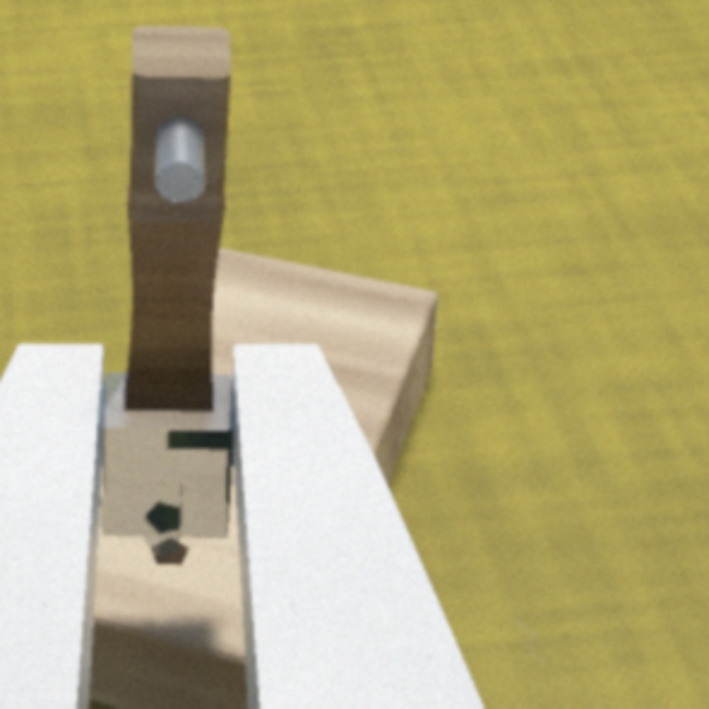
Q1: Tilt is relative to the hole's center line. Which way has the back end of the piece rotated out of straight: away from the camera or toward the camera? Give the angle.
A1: Toward the camera, 2.3°
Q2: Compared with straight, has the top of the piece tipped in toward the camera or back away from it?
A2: It has tipped 2.3 degrees in toward the camera.
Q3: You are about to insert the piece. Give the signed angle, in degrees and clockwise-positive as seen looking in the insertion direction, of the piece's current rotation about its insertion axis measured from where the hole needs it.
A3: -20.5°
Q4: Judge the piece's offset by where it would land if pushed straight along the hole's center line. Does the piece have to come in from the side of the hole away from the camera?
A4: No
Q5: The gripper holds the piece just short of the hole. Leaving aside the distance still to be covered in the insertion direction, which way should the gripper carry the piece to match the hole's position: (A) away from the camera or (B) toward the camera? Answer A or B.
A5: A
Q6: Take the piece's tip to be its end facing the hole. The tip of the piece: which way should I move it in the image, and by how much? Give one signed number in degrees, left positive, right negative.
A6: -2.4°
